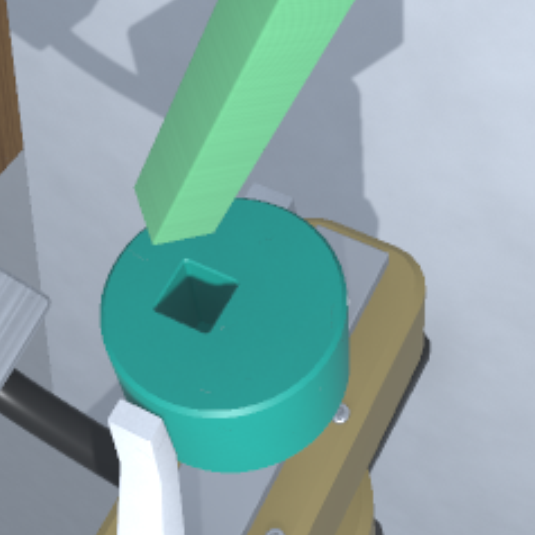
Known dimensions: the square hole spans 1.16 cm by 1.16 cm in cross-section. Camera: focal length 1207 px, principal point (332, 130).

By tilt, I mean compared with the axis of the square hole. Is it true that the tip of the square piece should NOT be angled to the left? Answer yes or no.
yes

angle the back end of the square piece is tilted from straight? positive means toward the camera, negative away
+11°
